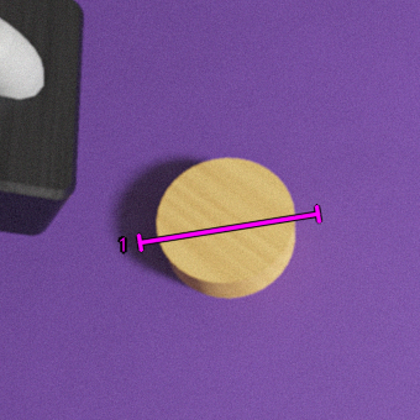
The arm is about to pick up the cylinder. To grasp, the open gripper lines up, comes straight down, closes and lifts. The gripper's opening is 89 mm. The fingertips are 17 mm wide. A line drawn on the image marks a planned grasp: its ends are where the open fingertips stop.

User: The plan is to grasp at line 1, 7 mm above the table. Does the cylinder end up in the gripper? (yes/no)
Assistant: yes
